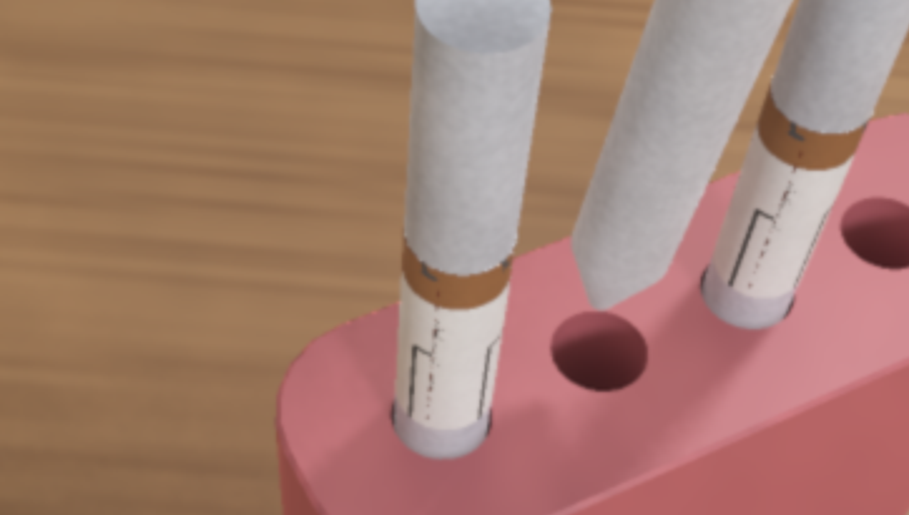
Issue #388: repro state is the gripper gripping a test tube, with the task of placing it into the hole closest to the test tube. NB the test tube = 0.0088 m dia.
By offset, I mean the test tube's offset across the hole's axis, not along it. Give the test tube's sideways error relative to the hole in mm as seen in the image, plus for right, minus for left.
-1.1 mm
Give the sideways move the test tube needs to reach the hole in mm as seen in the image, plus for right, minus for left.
+1.1 mm
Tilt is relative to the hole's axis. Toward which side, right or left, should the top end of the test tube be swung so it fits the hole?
left
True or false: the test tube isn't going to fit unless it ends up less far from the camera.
False
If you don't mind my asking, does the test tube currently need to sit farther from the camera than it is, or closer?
farther
